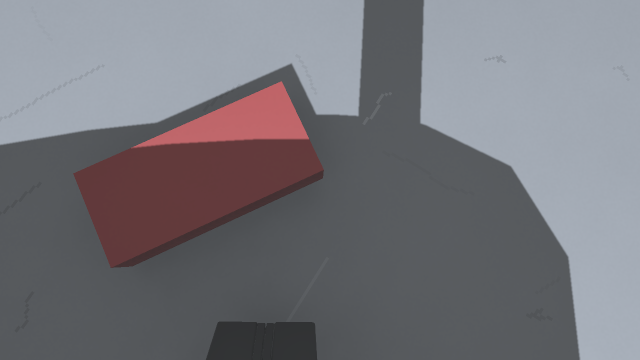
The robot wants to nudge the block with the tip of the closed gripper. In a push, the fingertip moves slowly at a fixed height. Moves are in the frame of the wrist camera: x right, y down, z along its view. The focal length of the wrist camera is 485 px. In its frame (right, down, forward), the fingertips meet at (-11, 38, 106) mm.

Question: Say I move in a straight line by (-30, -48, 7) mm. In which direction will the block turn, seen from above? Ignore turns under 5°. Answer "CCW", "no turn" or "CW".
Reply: CW

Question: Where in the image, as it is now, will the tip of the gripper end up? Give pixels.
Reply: (141, 139)

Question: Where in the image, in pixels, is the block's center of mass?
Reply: (205, 176)

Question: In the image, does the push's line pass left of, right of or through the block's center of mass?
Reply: Left of it

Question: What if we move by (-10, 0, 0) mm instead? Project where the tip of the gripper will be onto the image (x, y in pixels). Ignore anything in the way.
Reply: (221, 354)
